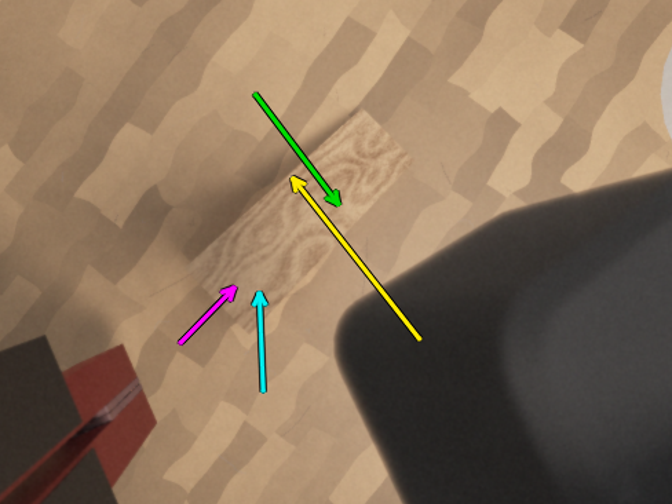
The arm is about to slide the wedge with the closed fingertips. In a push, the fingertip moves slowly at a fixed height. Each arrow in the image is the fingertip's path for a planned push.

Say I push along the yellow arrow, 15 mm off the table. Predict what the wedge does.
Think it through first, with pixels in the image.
The push goes from [419, 338] to [293, 178].
In the image, it goes mostly up.
The center of mass is at [286, 234].
The push's line passes right of the center of mass.
Pushing up, right of the center of mass, turns it counterclockwise.
Answer: It slides, and turns counterclockwise by about 50° (seen from above).
